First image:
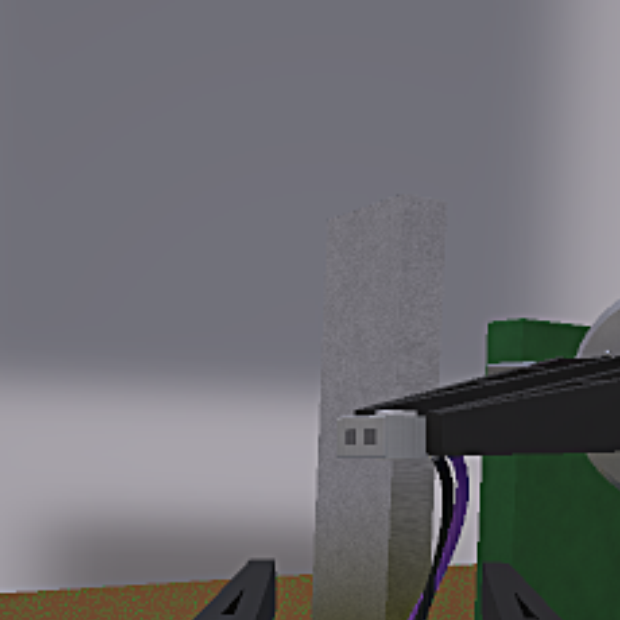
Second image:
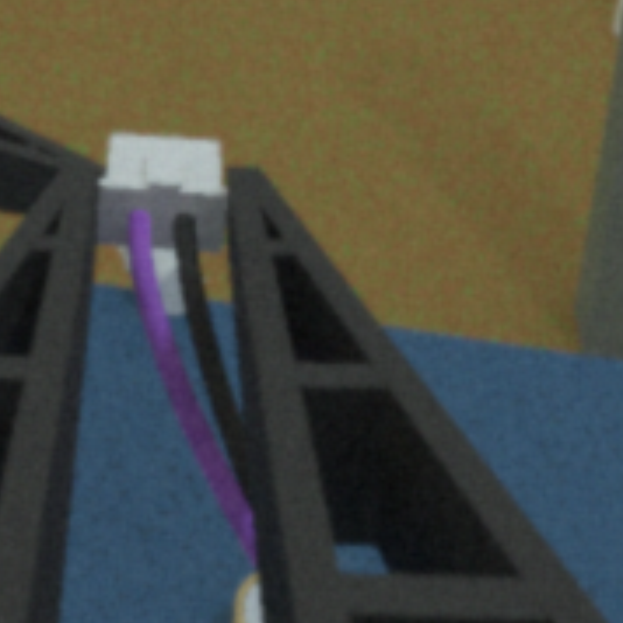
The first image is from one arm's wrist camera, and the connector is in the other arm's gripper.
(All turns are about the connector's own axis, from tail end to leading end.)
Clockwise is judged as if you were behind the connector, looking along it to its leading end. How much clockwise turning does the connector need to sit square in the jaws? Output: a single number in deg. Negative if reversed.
-3
